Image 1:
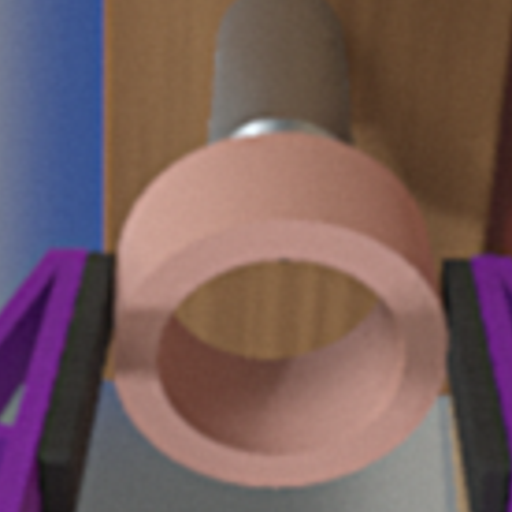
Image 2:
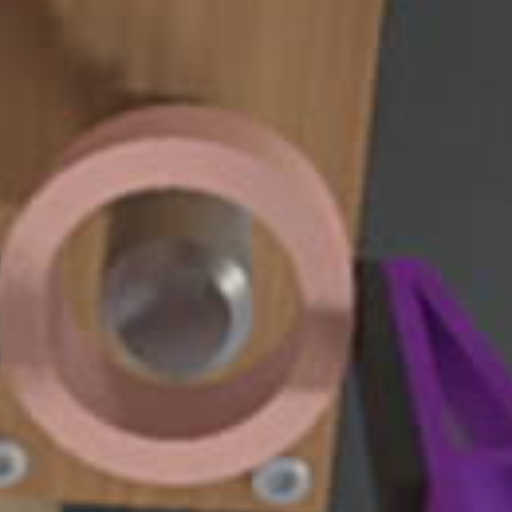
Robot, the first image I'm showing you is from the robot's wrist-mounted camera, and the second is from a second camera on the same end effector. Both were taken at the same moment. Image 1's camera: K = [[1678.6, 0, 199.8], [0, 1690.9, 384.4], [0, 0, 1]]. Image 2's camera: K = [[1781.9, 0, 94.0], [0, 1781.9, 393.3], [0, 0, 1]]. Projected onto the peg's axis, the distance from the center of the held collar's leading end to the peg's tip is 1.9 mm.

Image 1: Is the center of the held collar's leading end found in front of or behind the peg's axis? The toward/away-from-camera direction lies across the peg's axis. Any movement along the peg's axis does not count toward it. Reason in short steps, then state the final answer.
Image 1: leading end at (273, 266), peg at (281, 199)
Image 2: leading end at (181, 268), peg at (173, 319)
Let g be the gap along the axis, d the offset away from image 1's camera, and s the offset to the right in image 1
s ≈ -0.7 mm
In image 1 it looks 5.6 mm out along the axis: 0.43 g + 0.9 d = 5.6
In image 2 it looks -4.0 mm out along the axis: 0.42 g - 0.91 d + 0.05 s = -4.0
Solving: g = 2.0 mm, d = 5.3 mm
Answer: Behind
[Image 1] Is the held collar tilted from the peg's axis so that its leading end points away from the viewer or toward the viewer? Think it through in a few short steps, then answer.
If it were straight, the held collar would be seen about 27° from end-on
It's seen about 35° from end-on
Its back end leans 35 - 27 = 8° away from the viewer, so its leading end points toward the viewer
Answer: Toward
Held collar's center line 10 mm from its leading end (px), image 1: (278, 339)
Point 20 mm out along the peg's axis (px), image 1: (282, 316)
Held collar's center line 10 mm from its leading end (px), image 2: (173, 305)
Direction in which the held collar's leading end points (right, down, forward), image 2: [0.10, -0.34, 0.94]
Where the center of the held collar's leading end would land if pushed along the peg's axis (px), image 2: (182, 259)
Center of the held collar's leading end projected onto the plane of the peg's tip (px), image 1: (273, 256)
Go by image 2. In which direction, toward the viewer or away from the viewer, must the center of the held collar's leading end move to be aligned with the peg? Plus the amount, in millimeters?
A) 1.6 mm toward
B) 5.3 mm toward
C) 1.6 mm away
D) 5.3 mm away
D
